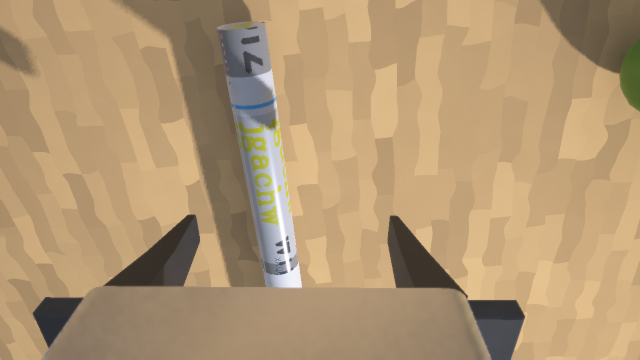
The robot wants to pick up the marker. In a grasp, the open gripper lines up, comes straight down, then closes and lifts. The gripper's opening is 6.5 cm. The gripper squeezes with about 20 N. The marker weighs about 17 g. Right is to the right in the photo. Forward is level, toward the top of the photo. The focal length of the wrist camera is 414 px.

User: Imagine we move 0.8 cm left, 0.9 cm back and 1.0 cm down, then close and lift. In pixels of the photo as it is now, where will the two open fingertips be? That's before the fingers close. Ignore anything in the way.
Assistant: (187, 231) and (361, 232)

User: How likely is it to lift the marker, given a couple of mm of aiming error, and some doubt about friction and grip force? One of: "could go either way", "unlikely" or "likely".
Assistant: unlikely

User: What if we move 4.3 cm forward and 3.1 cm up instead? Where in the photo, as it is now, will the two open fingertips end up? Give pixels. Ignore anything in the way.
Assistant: (135, 149) and (422, 150)

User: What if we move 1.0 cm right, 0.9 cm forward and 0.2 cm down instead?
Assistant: (225, 202) and (419, 203)

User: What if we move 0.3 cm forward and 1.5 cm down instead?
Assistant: (207, 196) and (383, 197)

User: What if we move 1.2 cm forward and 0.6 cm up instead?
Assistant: (187, 207) and (394, 208)

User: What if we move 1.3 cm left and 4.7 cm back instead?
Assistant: (182, 324) and (346, 325)

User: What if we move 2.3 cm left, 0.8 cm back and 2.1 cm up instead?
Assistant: (107, 287) and (319, 288)
